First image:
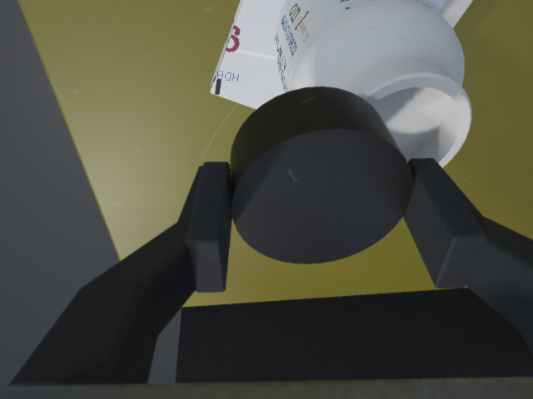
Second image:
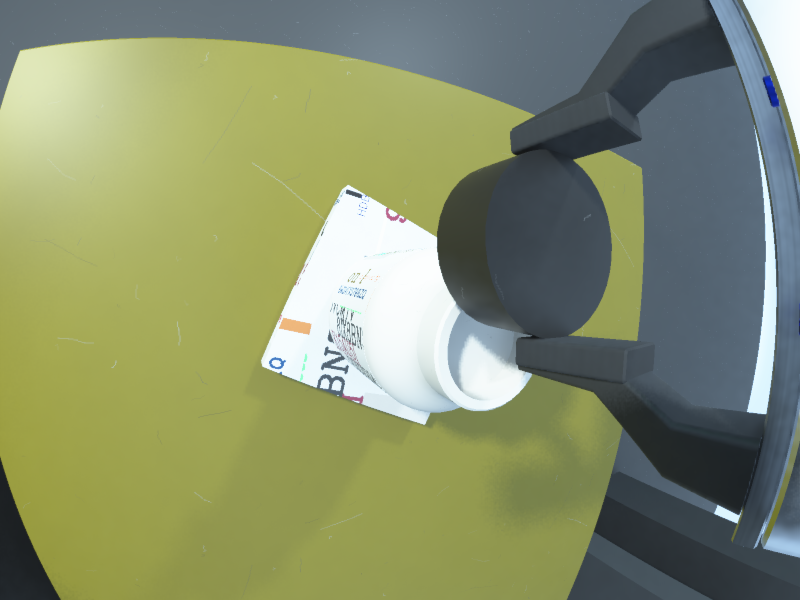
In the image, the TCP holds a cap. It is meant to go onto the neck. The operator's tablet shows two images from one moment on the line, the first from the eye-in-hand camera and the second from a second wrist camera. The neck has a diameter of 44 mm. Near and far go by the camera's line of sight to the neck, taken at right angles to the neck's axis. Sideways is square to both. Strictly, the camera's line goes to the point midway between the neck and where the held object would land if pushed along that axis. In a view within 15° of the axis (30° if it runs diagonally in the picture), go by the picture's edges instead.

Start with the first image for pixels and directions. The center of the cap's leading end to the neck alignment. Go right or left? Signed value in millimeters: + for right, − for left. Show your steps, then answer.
Leading end at (308, 159), neck at (402, 139)
Gap along the axis ≈ 5.1 mm
Pushed straight on, it lands at (306, 150)
Its miss has a component of 92.5 px left
Scale that way ≈ 3.24 px/mm
Offset = 92.5 / 3.24 = 28.5 mm
Answer: 28.5
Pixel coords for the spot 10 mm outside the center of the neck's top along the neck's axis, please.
(414, 158)
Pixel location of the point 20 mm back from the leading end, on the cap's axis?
(321, 203)
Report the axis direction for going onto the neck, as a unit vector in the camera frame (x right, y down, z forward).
[-0.09, -0.68, 0.73]
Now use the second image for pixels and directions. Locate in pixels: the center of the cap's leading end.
(506, 246)
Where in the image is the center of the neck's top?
(495, 346)
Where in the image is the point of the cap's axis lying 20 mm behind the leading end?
(555, 243)
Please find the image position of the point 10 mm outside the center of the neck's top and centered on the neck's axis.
(516, 352)
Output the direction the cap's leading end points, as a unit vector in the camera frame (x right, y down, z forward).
[-0.41, -0.08, 0.91]
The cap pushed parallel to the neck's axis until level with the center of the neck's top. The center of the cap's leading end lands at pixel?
(495, 246)
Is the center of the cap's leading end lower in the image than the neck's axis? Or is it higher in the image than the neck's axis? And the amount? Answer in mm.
Higher, 31.0 mm
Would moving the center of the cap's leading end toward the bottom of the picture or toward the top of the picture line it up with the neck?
Down
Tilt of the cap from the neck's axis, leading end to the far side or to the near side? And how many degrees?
0 degrees
